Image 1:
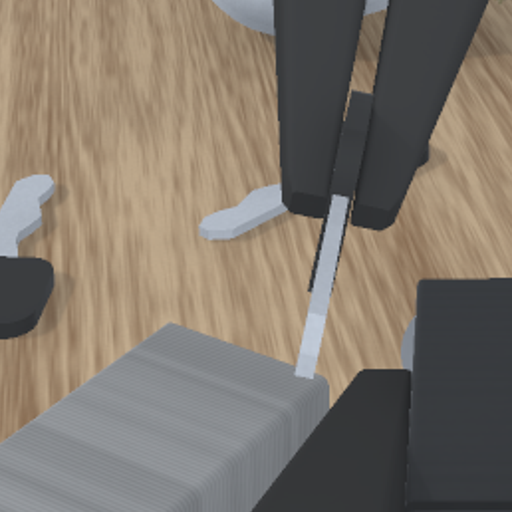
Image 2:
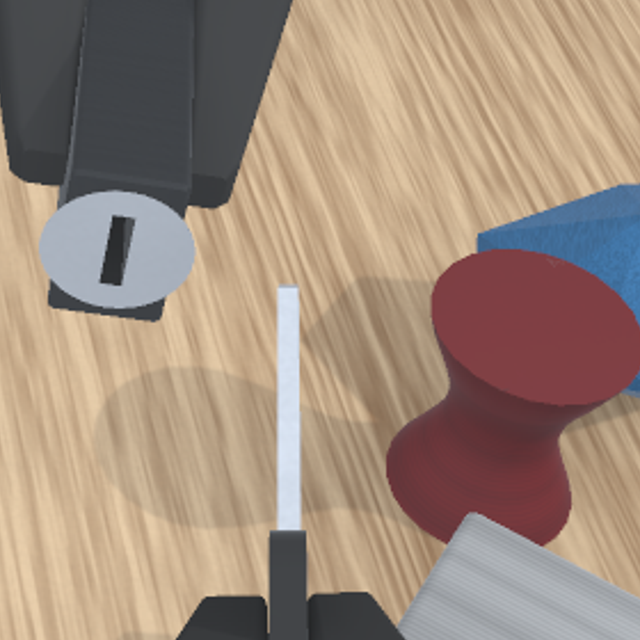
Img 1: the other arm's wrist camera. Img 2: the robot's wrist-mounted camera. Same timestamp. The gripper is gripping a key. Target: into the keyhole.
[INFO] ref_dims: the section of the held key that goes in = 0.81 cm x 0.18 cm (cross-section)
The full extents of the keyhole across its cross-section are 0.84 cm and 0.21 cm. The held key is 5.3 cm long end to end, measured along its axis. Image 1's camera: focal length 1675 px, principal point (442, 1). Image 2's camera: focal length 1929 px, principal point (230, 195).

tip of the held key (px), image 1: (306, 366)
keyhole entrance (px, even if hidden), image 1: (474, 353)
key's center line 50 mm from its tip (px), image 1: (346, 165)
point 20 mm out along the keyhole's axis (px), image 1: (474, 247)
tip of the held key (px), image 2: (288, 294)
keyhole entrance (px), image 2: (117, 250)
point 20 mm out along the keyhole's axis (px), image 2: (107, 412)
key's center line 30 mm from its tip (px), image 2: (289, 568)
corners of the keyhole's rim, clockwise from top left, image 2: (112, 214), (135, 217), (121, 286), (99, 283)
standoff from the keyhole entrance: 1 mm
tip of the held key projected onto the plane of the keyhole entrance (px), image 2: (288, 289)
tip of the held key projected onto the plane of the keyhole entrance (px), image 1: (305, 369)
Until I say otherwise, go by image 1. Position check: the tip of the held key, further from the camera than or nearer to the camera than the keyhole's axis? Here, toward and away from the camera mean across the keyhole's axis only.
further
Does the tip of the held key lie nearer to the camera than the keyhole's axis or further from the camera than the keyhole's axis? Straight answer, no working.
further
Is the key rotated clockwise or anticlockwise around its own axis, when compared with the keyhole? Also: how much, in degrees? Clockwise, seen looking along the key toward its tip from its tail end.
anticlockwise, 13 degrees
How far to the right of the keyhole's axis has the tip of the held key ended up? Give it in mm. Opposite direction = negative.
-16
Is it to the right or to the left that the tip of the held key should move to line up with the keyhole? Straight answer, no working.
right
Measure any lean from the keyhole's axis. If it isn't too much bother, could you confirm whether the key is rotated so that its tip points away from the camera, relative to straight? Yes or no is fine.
No
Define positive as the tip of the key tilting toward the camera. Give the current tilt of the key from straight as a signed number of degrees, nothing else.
5
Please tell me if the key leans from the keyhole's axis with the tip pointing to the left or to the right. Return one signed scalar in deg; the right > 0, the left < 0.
-1
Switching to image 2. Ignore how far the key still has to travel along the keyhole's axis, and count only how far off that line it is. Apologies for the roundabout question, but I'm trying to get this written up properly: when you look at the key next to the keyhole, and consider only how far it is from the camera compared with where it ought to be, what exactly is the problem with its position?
It's too far from the camera
